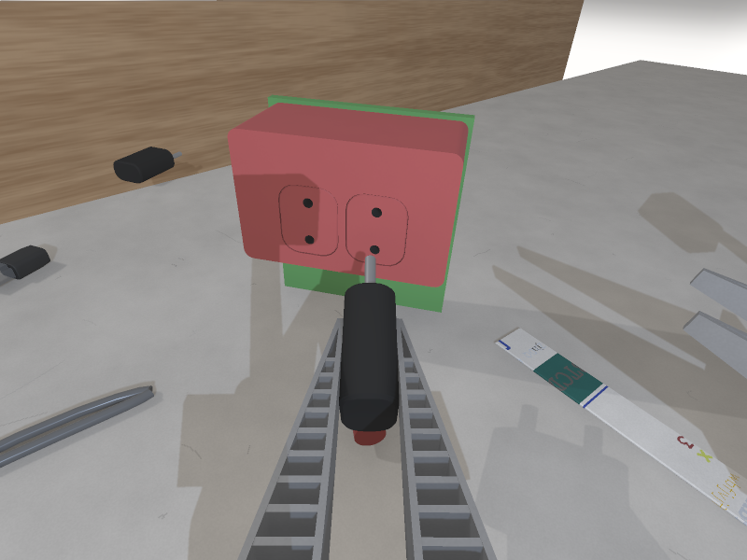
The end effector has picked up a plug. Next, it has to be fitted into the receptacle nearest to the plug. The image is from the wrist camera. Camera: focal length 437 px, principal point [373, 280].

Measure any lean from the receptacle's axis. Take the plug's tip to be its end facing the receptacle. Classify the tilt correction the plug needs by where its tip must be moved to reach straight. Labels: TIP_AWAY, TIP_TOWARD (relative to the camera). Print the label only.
TIP_AWAY

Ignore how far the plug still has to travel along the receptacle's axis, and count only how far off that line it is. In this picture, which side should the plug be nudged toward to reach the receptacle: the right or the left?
It should be nudged toward the left.

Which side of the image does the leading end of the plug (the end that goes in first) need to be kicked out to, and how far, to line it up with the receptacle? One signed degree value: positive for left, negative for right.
-17.0°

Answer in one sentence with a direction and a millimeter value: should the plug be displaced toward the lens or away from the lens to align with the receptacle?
It should be displaced 9 mm toward the lens.

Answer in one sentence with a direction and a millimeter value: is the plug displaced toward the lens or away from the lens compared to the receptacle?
It is displaced 9 mm away from the lens.

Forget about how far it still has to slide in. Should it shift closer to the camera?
Yes
